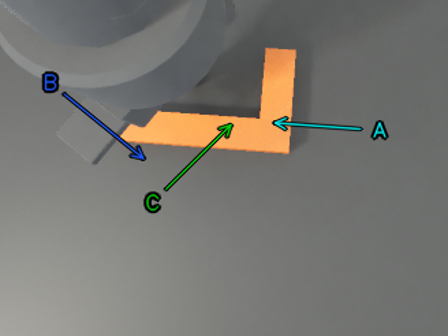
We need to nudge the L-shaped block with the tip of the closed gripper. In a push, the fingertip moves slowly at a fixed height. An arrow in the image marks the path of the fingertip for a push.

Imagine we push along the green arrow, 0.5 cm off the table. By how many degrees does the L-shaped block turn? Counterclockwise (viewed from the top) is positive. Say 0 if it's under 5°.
0
